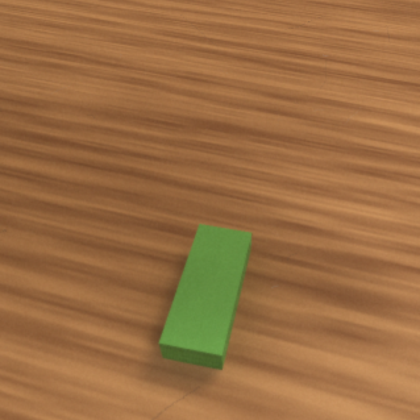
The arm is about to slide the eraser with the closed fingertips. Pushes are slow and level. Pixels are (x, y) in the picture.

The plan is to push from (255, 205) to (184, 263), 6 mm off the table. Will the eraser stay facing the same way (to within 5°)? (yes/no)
no
